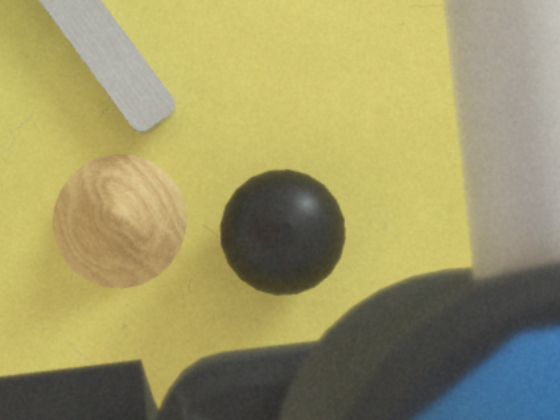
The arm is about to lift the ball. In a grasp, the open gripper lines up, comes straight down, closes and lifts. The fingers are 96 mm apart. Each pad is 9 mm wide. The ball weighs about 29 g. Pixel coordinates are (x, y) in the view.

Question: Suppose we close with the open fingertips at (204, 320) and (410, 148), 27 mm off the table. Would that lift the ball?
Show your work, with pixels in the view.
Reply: Way in: clear.
The fingers overlap it by 18 mm from their tips.
Width at the pads: 42 mm
Once gripped, the pads press on it about 10° from head-on.
Weight: about 29 g
Center of mass: (282, 232), 6 mm horizontally from the middle of where it's gripped
The pads can hold that.
Answer: Yes.
